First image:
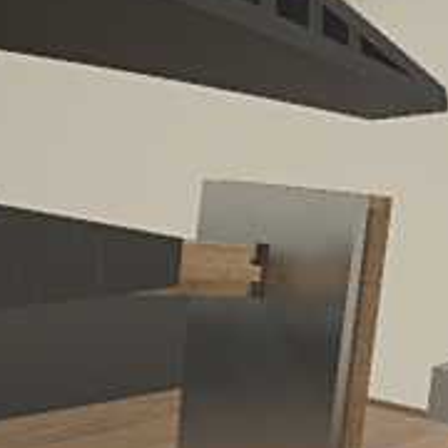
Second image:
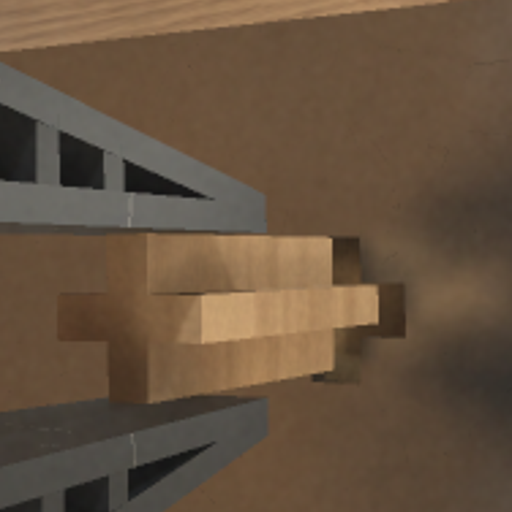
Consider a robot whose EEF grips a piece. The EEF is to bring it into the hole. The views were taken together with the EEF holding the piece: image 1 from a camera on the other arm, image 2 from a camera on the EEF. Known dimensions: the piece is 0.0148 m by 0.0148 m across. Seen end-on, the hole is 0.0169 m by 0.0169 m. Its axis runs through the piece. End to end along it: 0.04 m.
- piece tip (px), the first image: x=244, y=270
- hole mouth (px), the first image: x=259, y=271
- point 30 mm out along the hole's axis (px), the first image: x=178, y=267
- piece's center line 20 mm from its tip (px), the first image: x=190, y=268
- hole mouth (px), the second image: x=335, y=310
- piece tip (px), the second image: x=315, y=303
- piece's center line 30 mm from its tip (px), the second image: x=183, y=314
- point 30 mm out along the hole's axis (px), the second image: x=211, y=321
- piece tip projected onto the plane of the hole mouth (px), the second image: x=334, y=302
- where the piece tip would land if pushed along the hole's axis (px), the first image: x=257, y=270

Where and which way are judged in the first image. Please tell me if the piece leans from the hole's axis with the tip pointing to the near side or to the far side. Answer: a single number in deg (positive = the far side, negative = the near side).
0

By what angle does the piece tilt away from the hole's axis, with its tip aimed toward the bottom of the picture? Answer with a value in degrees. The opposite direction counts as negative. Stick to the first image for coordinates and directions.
0

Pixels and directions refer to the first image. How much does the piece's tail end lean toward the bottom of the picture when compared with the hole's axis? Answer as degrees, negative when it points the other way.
0

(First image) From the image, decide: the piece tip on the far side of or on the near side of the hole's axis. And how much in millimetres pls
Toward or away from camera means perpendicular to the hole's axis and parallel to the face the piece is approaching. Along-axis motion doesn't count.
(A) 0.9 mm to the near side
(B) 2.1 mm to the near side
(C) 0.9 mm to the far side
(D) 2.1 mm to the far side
C
